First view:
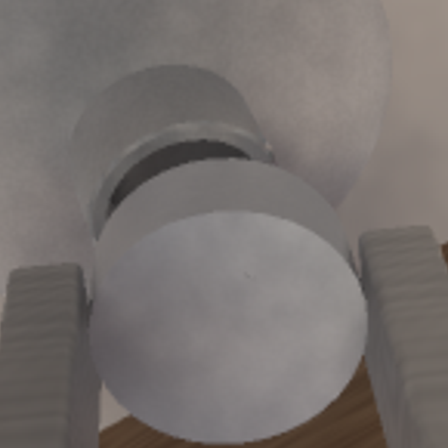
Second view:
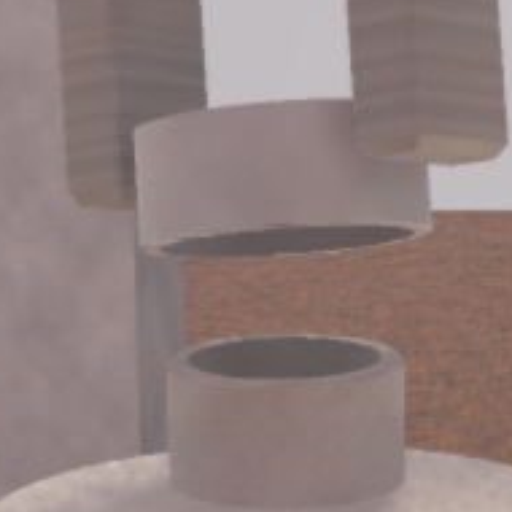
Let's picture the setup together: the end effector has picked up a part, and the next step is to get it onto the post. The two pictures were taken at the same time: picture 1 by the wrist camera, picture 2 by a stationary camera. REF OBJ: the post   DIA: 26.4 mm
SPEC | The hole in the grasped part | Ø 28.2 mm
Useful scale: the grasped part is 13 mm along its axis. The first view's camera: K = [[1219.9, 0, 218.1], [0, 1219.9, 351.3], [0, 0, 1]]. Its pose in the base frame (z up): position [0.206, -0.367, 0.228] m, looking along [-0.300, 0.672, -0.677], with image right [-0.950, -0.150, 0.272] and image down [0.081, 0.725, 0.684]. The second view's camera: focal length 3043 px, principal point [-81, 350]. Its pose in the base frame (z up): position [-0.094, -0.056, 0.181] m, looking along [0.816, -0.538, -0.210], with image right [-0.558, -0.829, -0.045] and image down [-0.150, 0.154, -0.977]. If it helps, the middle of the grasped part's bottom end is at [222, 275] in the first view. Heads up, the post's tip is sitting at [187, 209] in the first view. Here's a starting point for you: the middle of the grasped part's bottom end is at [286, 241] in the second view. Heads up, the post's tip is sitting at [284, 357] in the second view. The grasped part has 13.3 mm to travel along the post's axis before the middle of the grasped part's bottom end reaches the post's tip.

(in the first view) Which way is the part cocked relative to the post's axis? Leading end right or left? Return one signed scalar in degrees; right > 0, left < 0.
+9

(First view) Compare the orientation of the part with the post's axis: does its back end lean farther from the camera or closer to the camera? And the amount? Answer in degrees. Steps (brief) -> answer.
Leading end at [222, 275]
10 mm back along its center line: [227, 319]
If it were straight, that would be at [245, 329]
The difference has a component of 14.0 px closer to the camera
At about 5.85 px/mm, that's 14.0 / 5.85 = 2.4 mm
Its back end leans asin(2.4 / 10) = 14° that way, so its leading end points farther from the camera
=> closer, 14°
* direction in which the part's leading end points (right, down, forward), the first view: [-0.05, -0.57, 0.82]
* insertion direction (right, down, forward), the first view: [-0.27, -0.68, 0.68]
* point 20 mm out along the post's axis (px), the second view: [280, 180]
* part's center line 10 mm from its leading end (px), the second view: [280, 152]
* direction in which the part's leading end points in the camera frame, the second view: [0.06, 1.00, -0.08]
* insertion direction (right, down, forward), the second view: [0.05, 0.98, 0.21]
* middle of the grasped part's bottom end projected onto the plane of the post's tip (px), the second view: [288, 359]
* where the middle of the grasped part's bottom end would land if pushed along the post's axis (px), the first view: [194, 210]
